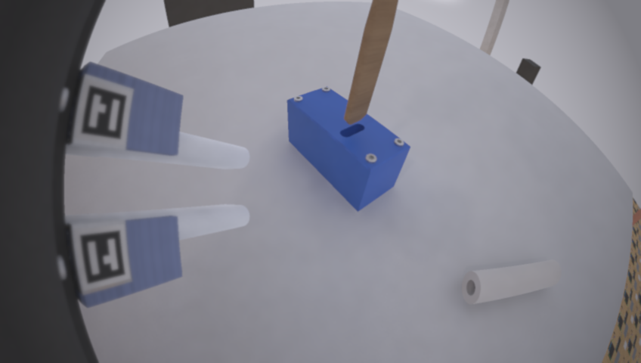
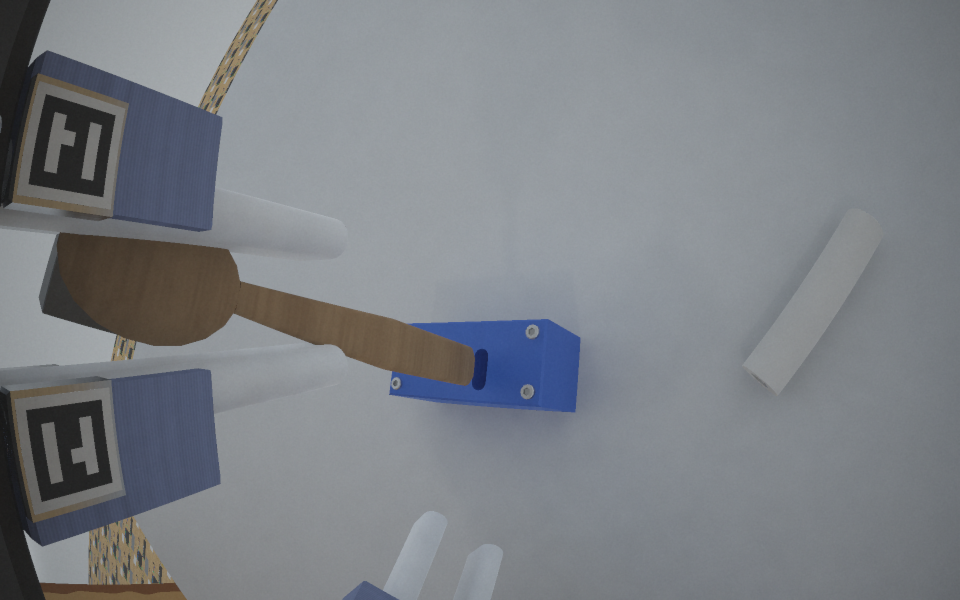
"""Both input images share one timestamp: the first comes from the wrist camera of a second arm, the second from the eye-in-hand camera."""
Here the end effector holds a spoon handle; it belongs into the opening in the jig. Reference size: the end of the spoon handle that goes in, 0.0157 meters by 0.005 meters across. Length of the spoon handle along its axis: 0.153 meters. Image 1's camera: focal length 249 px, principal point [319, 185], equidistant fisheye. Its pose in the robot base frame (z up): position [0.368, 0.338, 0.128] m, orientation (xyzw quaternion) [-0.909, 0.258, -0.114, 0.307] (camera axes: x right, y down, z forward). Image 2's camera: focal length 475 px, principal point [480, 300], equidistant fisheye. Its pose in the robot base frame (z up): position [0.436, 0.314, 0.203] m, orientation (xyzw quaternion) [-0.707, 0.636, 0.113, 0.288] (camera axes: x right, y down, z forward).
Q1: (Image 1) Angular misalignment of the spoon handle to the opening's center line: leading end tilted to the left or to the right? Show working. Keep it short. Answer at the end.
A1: Leading end at [354, 120]
50 mm back along its center line: [375, 40]
If it were straight, that would be at [368, 35]
The difference has a component of 7.9 px to the right
At about 2.26 px/mm, that's 7.9 / 2.26 = 3.5 mm
Its rear end leans asin(3.5 / 50) = 4° that way, so its leading end points to the left
So: Left

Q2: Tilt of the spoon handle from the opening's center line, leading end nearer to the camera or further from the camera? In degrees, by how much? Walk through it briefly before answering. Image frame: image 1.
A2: If it were straight, the spoon handle would be seen about 54° from end-on
It's seen about 49° from end-on
Its rear end leans 54 - 49 = 5° nearer to the camera, so its leading end points further from the camera
So: 5° further

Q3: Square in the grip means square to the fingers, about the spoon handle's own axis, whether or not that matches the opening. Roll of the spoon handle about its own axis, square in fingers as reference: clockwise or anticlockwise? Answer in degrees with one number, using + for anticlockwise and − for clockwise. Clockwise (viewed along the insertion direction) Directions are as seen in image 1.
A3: 1
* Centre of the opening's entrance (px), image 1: [352, 130]
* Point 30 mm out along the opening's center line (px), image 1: [360, 85]
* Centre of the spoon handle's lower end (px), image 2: [470, 367]
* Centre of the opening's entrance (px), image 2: [479, 369]
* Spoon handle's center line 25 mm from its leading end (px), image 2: [439, 358]
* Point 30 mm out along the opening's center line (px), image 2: [436, 357]
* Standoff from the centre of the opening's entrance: 6.9 mm
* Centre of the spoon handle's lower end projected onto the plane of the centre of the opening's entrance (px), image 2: [479, 369]
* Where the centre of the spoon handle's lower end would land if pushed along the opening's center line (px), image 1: [352, 130]
